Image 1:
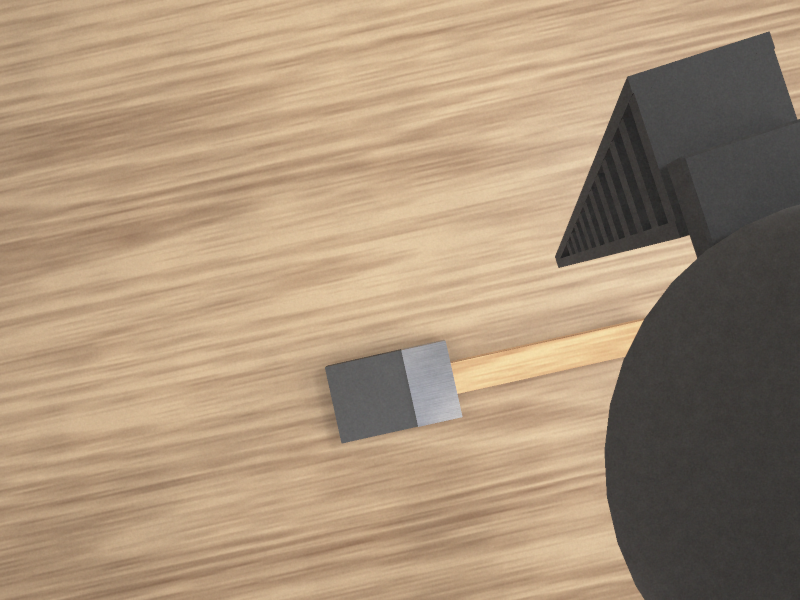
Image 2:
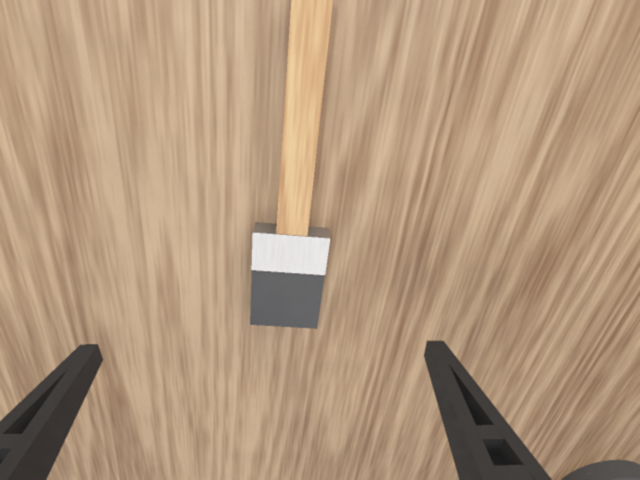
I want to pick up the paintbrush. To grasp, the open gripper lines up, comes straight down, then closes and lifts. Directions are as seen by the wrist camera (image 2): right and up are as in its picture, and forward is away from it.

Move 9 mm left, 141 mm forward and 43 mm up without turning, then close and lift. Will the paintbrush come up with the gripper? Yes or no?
Yes
